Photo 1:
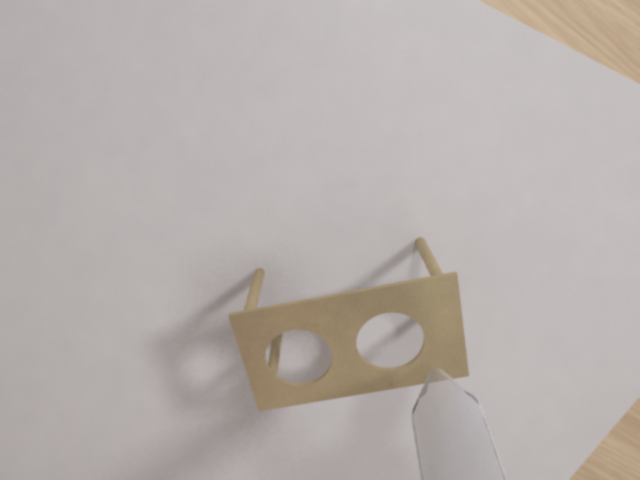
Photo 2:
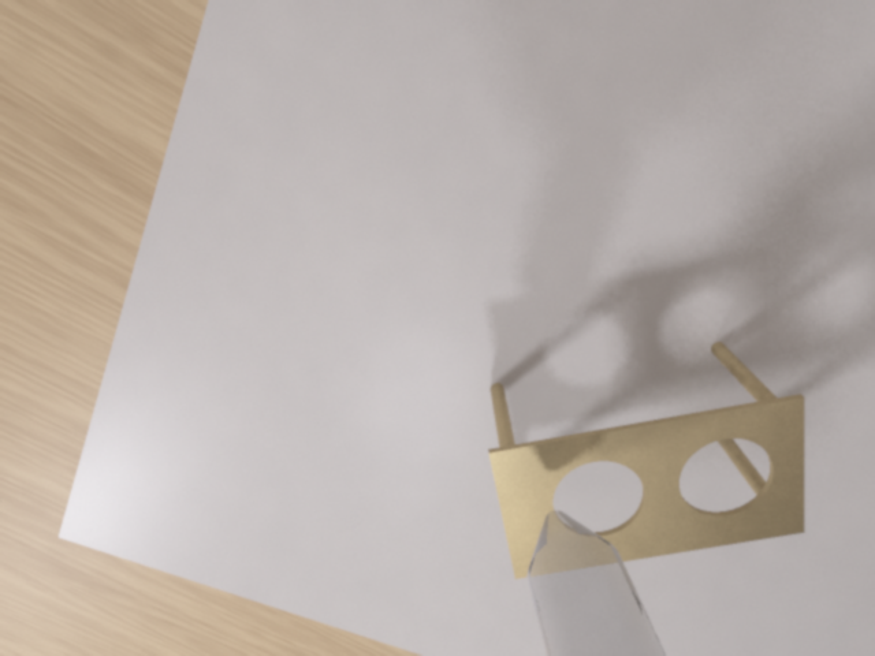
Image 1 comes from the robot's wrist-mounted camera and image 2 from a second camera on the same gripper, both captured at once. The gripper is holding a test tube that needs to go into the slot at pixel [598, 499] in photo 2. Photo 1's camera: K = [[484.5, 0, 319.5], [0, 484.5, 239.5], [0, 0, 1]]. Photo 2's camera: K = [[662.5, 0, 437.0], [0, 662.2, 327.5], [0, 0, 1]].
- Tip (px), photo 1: (436, 374)
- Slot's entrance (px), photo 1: (390, 342)
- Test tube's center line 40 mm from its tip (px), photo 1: (458, 462)
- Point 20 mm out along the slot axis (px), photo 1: (398, 374)
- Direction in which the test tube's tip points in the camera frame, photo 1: [0.06, -0.39, 0.92]
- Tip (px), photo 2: (555, 519)
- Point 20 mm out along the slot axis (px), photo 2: (615, 546)
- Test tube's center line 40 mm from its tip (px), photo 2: (597, 634)
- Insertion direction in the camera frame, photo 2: [0.00, -0.38, 0.92]
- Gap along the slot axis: 14 mm
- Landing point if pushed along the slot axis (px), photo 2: (547, 487)
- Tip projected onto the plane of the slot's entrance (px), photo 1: (428, 352)
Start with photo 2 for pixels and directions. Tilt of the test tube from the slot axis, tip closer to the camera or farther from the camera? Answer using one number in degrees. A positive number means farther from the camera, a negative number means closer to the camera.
0
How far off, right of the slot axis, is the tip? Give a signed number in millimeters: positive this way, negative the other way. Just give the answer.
-13
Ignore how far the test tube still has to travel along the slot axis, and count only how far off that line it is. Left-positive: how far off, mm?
13 mm
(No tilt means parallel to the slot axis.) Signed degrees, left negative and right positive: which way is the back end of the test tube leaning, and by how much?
+4°
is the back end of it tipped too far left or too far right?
right
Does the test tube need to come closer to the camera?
No.
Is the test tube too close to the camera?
Yes.
